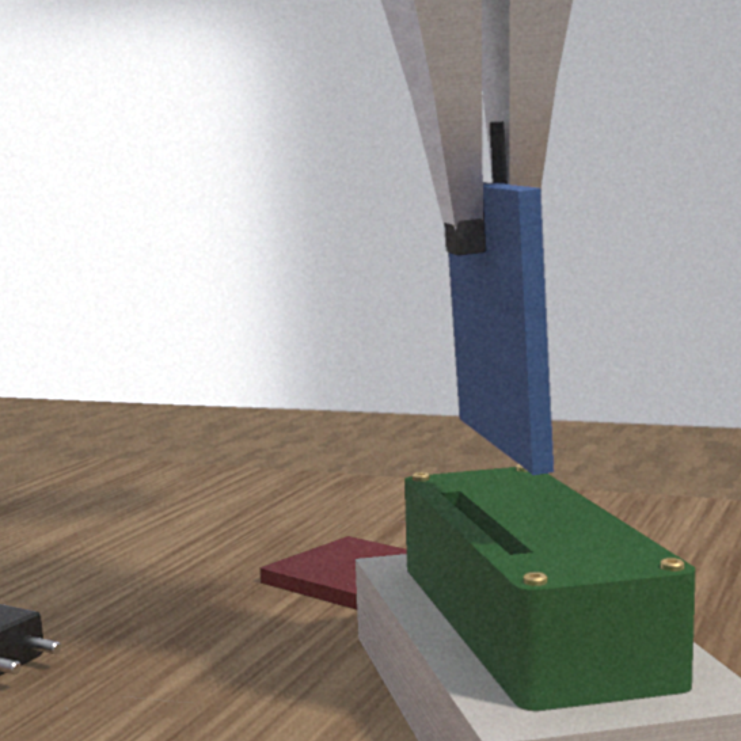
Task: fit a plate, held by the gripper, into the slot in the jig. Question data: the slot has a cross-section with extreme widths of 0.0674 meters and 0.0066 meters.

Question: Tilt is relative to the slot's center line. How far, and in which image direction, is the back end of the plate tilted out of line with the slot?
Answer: 3° to the left
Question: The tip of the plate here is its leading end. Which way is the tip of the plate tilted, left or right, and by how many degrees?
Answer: Right, 3 degrees
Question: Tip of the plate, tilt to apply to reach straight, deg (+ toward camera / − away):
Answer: 3°
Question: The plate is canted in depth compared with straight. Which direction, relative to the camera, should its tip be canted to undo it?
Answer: Toward the camera
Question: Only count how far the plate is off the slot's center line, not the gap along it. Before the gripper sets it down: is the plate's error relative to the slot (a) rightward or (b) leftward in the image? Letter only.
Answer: a
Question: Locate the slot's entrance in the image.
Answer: (482,520)
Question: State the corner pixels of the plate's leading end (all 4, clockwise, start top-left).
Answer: (459,419), (477,417), (554,472), (532,475)
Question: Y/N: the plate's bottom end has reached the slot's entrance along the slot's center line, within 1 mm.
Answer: no
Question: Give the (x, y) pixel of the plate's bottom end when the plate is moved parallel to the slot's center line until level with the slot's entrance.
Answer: (503,518)
